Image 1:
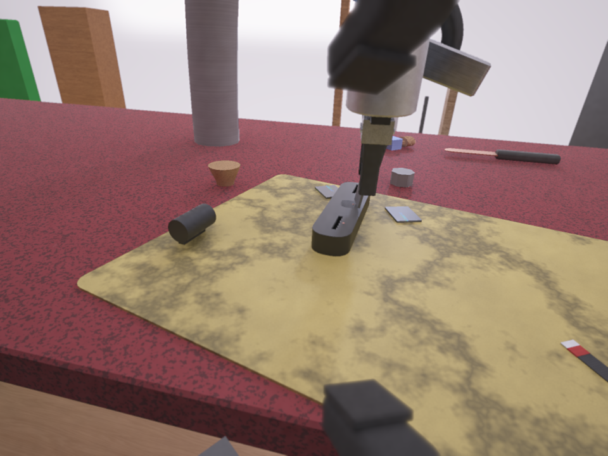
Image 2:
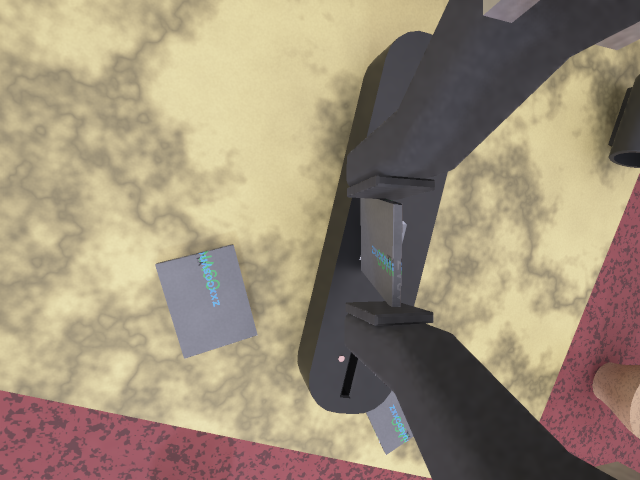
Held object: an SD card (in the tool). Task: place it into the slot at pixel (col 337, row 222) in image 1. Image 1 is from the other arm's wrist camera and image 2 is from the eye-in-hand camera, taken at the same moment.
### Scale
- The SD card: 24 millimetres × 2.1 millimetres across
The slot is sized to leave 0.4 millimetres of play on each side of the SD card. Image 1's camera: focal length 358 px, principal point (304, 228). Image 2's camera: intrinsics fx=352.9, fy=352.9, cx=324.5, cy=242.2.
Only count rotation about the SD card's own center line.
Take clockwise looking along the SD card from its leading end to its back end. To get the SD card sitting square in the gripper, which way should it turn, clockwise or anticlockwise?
Anticlockwise
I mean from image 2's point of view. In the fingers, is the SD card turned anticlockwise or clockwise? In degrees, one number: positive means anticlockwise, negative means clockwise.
4
